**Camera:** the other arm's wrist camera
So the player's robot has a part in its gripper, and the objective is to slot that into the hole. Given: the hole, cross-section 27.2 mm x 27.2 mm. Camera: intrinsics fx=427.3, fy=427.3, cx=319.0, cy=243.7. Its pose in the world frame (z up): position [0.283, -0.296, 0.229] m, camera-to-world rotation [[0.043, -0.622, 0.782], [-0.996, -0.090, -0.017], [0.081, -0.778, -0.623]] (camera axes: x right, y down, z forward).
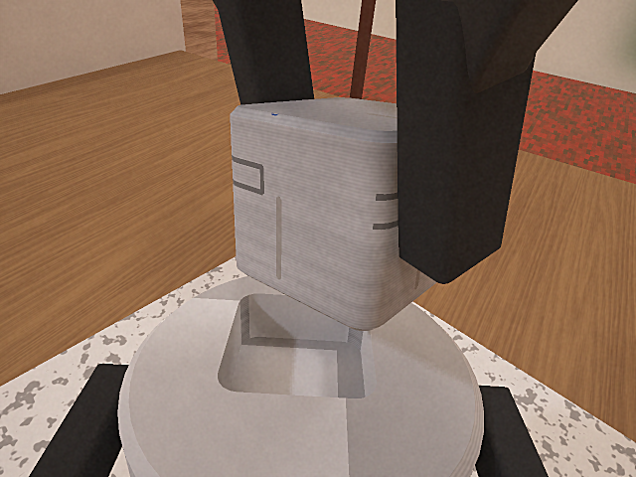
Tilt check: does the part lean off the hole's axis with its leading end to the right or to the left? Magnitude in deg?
1.4° right

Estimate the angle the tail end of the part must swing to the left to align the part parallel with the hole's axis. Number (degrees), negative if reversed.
-1.4

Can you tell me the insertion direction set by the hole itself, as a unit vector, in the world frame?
[-0.16, -0.03, -0.99]

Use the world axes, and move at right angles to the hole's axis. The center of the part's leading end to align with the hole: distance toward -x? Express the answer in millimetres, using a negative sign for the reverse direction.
-6

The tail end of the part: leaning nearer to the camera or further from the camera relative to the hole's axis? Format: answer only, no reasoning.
further

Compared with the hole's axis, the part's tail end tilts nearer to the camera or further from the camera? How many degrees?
4.7° further

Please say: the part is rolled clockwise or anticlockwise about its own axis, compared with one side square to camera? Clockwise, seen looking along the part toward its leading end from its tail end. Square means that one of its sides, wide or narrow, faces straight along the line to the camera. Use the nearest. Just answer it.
clockwise

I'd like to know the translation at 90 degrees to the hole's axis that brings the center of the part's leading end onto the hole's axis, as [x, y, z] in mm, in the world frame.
[6.1, 6.7, -1.2]

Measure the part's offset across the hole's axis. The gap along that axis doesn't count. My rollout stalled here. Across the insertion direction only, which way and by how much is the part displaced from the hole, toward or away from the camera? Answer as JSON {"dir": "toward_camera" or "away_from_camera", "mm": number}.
{"dir": "toward_camera", "mm": 6}

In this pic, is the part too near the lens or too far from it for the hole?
Too near

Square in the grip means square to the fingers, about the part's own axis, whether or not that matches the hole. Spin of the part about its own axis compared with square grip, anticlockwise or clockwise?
anticlockwise

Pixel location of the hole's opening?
(300, 338)

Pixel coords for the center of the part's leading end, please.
(346, 270)

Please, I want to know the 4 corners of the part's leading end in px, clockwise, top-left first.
(237, 270), (334, 229), (450, 270), (365, 335)

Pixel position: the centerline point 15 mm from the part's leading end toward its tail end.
(353, 176)

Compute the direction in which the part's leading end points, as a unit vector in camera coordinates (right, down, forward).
[-0.04, 0.91, 0.41]

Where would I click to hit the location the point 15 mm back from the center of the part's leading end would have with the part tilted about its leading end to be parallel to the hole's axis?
(356, 179)

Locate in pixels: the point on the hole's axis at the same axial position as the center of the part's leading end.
(305, 247)

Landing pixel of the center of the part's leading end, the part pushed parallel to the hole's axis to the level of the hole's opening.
(335, 364)
